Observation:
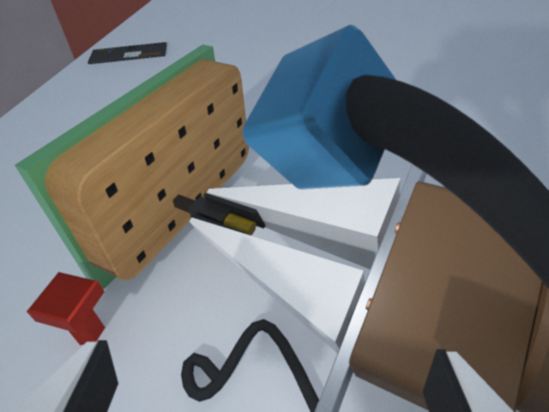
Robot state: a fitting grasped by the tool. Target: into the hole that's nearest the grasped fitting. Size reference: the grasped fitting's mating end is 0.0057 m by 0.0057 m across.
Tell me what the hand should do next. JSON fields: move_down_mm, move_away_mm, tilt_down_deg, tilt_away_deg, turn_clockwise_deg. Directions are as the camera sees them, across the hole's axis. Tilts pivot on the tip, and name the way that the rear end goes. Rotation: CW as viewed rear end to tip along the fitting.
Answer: {"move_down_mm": 0.0, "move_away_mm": -0.1, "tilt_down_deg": 0, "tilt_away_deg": 0, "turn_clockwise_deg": 0}
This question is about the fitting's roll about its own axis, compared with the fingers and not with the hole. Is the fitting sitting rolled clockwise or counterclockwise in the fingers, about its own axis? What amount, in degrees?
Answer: Hard to tell from this view: somewhere between 28° clockwise and 7° counterclockwise. A closer look or another angle would help.
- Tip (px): (176, 200)
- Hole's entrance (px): (161, 194)
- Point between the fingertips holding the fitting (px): (204, 212)
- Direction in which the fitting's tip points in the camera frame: [-0.87, -0.31, 0.38]
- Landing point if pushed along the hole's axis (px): (161, 194)
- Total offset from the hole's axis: 0.1 mm
